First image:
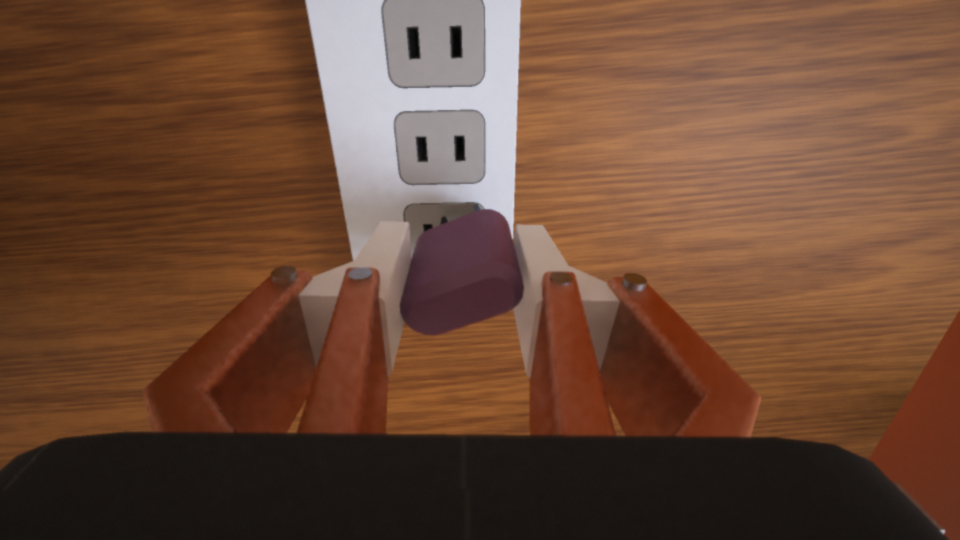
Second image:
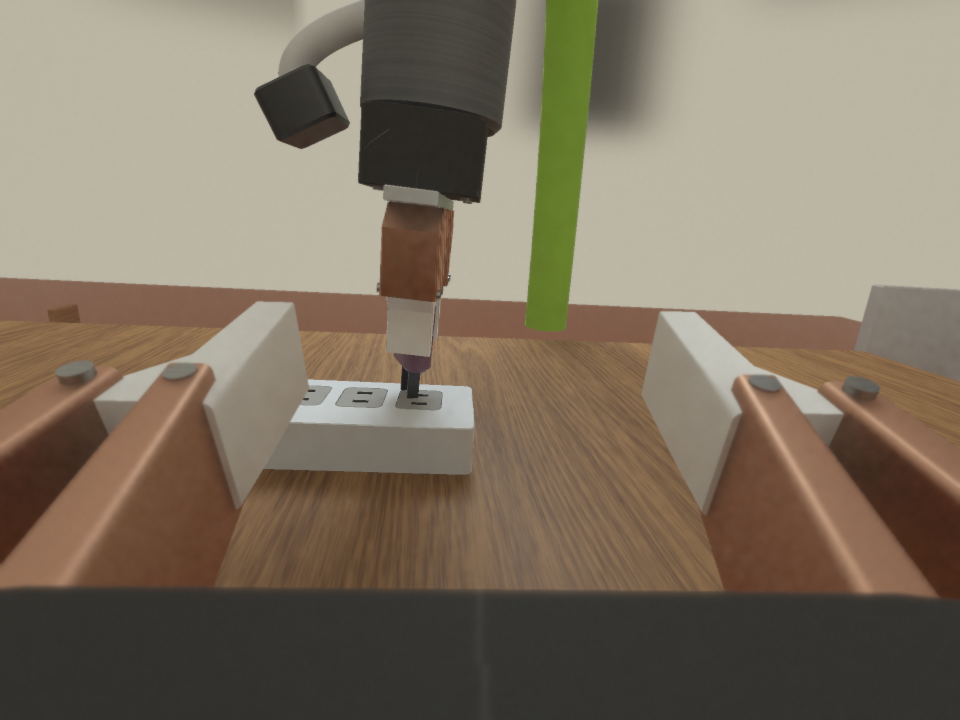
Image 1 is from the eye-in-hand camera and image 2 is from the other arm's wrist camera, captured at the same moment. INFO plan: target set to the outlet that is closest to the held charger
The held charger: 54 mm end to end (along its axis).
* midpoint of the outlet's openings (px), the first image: (445, 234)
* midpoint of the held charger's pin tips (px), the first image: (462, 217)
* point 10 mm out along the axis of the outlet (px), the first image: (444, 244)
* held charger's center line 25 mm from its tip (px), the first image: (462, 249)
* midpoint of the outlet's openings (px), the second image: (419, 399)
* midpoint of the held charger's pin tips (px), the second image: (409, 393)
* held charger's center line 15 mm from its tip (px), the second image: (411, 368)
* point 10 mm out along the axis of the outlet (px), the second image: (420, 382)
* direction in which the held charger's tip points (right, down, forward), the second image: [-0.12, 0.96, 0.27]
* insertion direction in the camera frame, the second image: [-0.07, 0.96, 0.28]
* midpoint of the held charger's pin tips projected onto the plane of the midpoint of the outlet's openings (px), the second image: (409, 394)
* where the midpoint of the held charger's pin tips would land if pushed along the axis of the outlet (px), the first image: (462, 217)
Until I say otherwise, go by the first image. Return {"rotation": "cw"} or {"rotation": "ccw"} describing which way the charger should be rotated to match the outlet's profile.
{"rotation": "cw"}
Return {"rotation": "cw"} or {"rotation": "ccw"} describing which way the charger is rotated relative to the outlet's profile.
{"rotation": "ccw"}
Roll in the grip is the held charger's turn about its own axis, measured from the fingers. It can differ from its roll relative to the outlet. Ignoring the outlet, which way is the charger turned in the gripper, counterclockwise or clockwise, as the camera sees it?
It's turned counterclockwise in the gripper.
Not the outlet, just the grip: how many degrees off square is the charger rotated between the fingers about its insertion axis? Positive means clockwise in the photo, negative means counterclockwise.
-24°
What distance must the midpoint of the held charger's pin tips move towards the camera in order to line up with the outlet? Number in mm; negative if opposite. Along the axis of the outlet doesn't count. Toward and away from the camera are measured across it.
-7.3
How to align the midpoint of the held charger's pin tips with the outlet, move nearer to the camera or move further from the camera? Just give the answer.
further
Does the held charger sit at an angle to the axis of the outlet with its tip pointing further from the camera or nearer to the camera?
nearer
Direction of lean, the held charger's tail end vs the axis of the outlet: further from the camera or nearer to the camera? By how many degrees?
3° further
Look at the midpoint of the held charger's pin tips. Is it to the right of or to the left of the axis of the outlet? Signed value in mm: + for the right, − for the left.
5.7
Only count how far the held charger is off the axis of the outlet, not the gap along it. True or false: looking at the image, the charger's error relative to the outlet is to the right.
True
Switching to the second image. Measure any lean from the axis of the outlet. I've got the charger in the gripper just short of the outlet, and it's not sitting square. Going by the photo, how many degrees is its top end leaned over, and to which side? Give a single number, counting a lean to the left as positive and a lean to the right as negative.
-3°
